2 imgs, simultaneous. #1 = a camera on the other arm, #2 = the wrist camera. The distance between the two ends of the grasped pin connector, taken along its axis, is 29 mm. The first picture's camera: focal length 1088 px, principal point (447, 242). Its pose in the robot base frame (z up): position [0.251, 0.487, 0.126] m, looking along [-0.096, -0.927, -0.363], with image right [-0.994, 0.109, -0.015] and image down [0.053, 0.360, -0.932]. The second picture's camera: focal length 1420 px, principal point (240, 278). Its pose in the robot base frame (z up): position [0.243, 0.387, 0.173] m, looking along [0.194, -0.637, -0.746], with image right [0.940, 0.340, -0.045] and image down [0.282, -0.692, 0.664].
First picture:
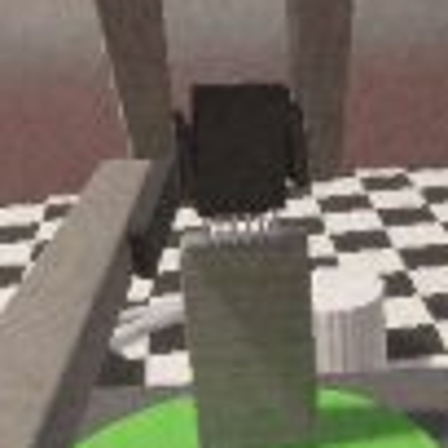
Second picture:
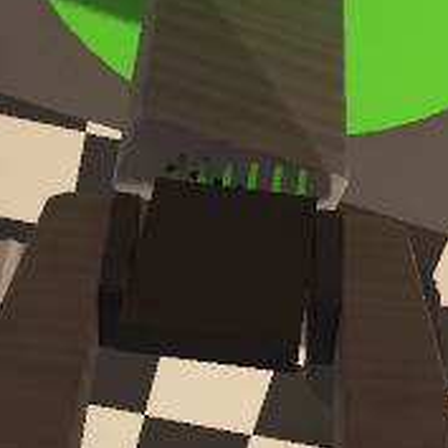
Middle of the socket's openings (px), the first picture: (244, 239)
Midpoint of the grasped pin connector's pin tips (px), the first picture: (241, 243)
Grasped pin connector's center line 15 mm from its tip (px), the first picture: (240, 163)
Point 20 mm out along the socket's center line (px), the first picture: (234, 133)
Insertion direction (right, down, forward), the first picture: [0.01, 0.93, 0.36]
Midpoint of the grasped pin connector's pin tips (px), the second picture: (242, 164)
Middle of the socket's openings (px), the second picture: (229, 186)
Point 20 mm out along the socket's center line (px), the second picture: (218, 315)
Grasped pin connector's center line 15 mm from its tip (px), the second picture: (225, 253)
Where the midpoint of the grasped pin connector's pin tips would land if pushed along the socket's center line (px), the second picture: (243, 160)
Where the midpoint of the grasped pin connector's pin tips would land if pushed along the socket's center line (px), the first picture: (241, 246)
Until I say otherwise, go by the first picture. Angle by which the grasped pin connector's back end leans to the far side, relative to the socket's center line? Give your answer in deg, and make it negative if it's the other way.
-1
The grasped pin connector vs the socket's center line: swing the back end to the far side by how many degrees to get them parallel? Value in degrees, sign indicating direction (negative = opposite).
1
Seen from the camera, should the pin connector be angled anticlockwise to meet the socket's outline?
No
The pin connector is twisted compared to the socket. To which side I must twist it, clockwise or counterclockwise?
Clockwise
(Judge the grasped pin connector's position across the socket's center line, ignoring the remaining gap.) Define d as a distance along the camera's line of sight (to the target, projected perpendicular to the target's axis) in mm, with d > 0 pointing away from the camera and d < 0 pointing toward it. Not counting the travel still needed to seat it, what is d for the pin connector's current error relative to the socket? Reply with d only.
-3.7
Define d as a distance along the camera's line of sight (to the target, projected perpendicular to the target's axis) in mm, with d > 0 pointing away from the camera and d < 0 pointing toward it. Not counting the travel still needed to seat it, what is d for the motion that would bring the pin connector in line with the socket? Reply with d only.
3.7
